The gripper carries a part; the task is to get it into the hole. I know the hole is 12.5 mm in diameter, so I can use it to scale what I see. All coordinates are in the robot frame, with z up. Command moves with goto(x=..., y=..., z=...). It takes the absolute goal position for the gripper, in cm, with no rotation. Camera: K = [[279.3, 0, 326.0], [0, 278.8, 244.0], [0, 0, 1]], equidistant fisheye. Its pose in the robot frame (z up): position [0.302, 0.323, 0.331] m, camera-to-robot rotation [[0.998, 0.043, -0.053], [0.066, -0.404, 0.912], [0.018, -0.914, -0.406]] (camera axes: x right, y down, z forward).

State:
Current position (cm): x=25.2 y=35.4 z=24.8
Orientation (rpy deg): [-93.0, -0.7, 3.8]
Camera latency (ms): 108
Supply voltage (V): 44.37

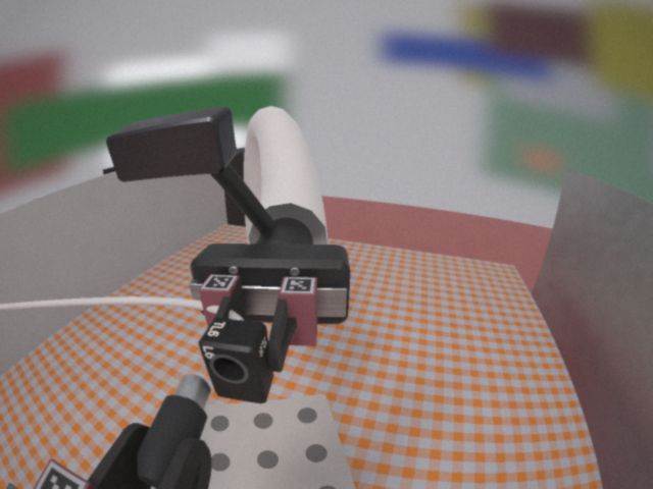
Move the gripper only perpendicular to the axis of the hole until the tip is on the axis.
goto(x=26.4, y=35.4, z=25.3)
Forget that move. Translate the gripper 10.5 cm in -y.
goto(x=25.2, y=24.9, z=24.8)
